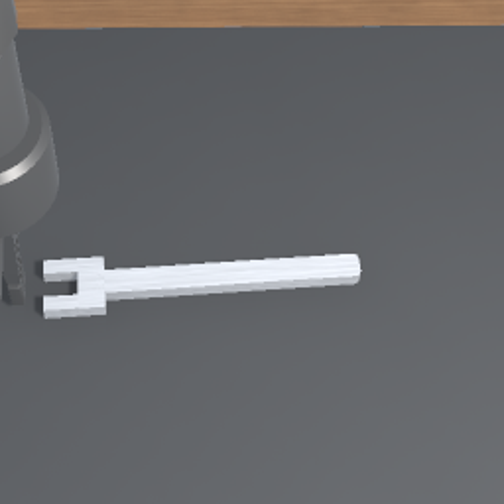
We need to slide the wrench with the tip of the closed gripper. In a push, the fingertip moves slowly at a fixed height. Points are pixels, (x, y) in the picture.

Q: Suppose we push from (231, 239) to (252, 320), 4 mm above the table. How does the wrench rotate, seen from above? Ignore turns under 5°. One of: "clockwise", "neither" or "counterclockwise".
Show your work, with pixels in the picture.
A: In the picture, it goes mostly down.
The center of mass is at (187, 279).
The push's line passes right of the center of mass.
Pushing down, right of the center of mass, turns it clockwise.
Answer: clockwise
